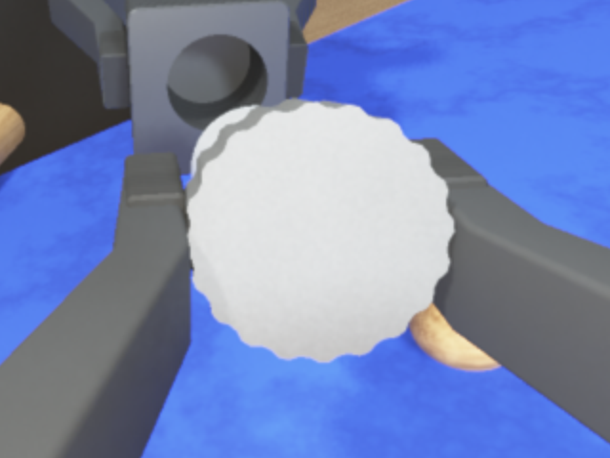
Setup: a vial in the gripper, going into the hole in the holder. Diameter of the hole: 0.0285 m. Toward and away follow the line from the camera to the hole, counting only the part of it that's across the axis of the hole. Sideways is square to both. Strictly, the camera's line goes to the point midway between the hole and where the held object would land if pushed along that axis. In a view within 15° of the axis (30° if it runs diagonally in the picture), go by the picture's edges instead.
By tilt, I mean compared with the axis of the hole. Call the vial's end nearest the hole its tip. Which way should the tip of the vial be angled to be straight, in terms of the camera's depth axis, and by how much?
Toward the camera, 16°

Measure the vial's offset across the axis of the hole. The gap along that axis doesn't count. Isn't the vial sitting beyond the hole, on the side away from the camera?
Yes

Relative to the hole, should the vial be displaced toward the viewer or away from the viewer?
Toward the viewer
